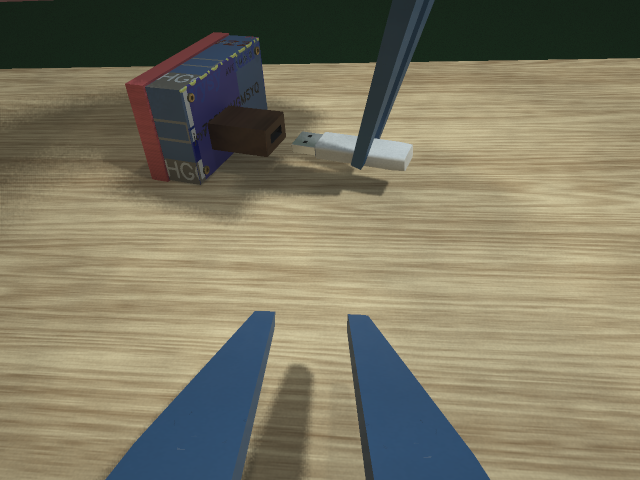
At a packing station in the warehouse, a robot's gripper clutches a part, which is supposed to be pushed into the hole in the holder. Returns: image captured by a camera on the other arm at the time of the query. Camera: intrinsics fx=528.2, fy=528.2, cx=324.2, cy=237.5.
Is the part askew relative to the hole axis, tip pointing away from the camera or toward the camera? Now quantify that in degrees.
Away, 2°
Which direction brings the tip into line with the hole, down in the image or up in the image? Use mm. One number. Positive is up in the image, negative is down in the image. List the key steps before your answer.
Tip at (297, 141), hole at (276, 134)
Gap along the axis ≈ 12.7 mm
Pushed straight in, it lands at (272, 138)
Its miss has a component of 4.7 px down in the image
Scale that way ≈ 2.11 px/mm
Offset = 4.7 / 2.11 = 2.2 mm
So: 2.2
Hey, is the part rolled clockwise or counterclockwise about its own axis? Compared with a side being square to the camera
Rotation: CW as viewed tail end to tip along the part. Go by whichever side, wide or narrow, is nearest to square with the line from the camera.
Counterclockwise
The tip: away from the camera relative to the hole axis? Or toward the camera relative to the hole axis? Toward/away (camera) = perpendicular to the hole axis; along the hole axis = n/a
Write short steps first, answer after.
Tip at (297, 141), hole at (276, 134)
Gap along the axis ≈ 12.7 mm
Pushed straight in, it lands at (272, 138)
Its miss has a component of 2.9 px toward the camera
Scale that way ≈ 0.88 px/mm
Offset = 2.9 / 0.88 = 3.3 mm
So: Toward
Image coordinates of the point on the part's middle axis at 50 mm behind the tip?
(400, 156)
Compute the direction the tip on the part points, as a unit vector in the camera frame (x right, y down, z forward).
[-0.92, -0.19, 0.34]
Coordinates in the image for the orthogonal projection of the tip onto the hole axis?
(300, 137)
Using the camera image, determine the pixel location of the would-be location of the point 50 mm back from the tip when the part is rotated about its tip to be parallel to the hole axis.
(401, 154)
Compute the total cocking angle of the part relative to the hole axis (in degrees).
2°
